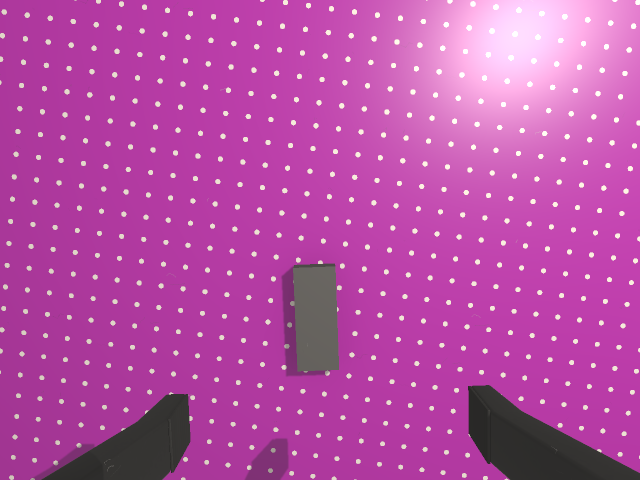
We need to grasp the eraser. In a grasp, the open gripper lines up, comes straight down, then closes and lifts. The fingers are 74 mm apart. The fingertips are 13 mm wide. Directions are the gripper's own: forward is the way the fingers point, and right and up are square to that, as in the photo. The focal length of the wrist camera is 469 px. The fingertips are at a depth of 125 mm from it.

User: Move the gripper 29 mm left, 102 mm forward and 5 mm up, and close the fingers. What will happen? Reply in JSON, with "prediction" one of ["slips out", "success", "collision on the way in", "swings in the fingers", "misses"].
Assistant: {"prediction": "success"}

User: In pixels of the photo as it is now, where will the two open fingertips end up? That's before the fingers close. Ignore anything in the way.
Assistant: (188, 313) and (342, 308)

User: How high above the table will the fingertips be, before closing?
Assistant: 5 mm
